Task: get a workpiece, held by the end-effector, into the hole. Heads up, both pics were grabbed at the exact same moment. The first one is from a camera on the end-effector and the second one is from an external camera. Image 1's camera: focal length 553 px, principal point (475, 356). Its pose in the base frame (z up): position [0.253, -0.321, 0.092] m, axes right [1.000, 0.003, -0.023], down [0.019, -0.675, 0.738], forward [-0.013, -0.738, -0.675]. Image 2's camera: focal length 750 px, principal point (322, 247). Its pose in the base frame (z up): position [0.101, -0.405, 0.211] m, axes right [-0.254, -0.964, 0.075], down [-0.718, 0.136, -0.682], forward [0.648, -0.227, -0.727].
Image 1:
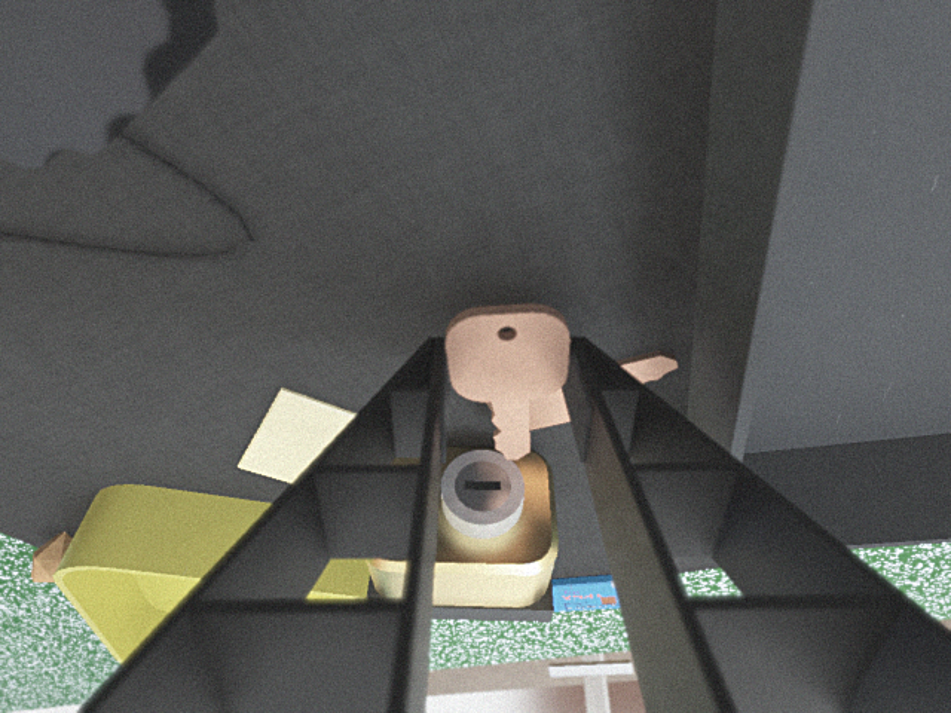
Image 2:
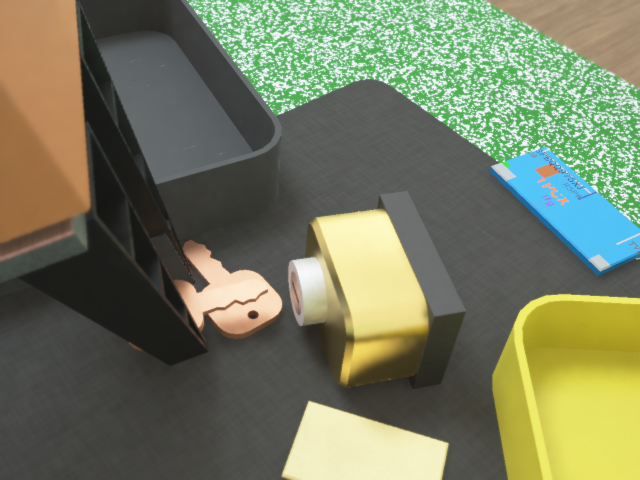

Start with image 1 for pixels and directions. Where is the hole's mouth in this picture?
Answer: (482, 485)
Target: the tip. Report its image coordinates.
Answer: (511, 456)
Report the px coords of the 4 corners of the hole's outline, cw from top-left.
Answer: (464, 480), (501, 481), (501, 490), (464, 489)
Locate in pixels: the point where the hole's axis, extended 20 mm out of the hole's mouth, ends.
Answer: (483, 442)
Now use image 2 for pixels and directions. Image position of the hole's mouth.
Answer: (295, 293)
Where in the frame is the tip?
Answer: (267, 287)
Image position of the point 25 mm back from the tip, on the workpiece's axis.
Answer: (194, 306)
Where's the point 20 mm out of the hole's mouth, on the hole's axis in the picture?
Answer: (236, 302)
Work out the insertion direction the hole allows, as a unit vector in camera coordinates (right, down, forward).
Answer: [0.96, -0.14, 0.23]
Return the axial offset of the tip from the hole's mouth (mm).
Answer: 8.1 mm
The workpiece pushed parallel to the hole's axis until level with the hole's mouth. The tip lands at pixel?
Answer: (290, 284)
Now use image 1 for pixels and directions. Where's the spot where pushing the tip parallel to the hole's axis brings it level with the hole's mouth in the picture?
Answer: (510, 473)
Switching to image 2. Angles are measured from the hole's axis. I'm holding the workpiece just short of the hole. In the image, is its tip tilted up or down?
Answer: Up
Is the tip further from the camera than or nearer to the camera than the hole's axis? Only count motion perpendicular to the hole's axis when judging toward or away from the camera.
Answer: Further
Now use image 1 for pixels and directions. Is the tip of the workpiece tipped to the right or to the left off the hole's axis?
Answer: Right
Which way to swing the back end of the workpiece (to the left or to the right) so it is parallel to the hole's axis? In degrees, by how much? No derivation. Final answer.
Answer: Right, 4.4°
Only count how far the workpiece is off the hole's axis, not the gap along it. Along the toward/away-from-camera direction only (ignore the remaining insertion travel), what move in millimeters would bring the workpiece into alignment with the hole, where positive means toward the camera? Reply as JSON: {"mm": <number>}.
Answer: {"mm": 4.2}
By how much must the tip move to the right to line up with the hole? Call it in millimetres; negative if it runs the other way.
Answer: -7.0
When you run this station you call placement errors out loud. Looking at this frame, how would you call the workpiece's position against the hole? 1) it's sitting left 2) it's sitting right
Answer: 2
